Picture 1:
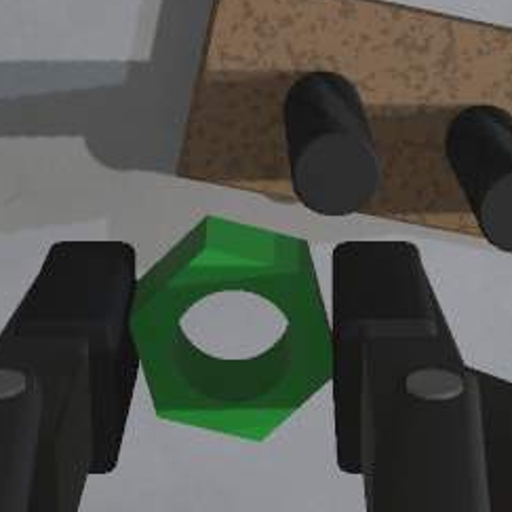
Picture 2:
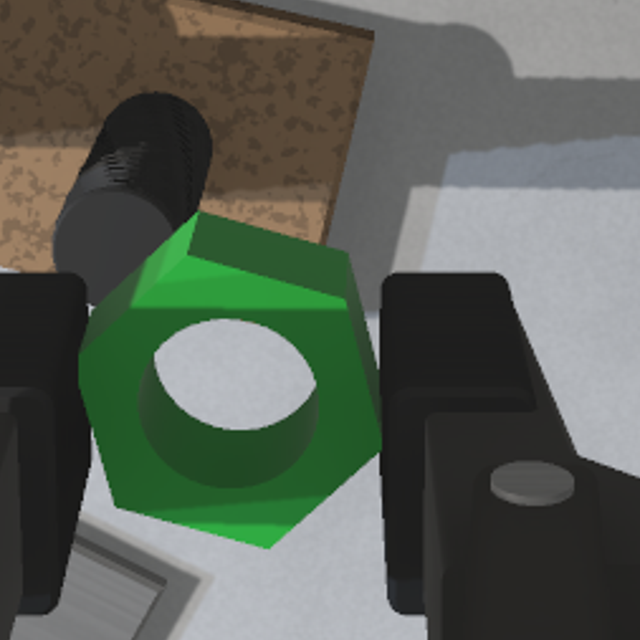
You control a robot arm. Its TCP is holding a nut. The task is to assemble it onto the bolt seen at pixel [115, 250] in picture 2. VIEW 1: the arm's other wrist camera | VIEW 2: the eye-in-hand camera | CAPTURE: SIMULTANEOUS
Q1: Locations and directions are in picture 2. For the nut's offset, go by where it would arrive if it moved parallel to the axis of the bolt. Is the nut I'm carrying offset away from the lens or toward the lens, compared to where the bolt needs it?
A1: It's offset toward the lens.
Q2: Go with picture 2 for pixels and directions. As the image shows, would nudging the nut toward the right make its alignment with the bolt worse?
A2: Yes
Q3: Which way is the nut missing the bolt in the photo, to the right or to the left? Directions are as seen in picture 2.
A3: It's missing it to the right.
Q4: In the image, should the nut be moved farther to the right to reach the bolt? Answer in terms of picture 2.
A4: No
